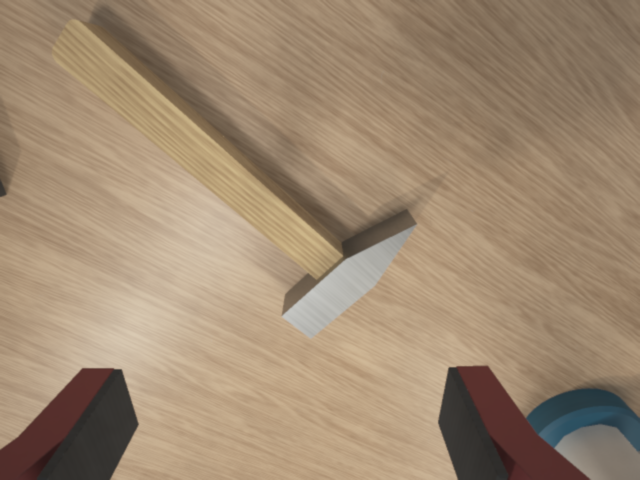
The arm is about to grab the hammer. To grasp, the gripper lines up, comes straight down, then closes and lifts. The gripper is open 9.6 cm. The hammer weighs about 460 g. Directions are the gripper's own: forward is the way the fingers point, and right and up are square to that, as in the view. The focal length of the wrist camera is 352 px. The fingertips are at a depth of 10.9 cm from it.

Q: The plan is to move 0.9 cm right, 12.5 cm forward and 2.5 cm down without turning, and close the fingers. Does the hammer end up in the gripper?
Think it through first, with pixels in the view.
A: Open fingertips: (244, 269) and (389, 268)
Their height above the table: 0.6 cm
Way in: clear.
The fingers overlap it by 2.0 cm from their tips.
Width at the pads: 5.3 cm
Once gripped, the pads press on it about 30° from head-on.
Weight: about 460 g
Center of mass: (328, 268), 0.7 cm horizontally from the middle of where it's gripped
The pads can hold that.
Answer: Yes.
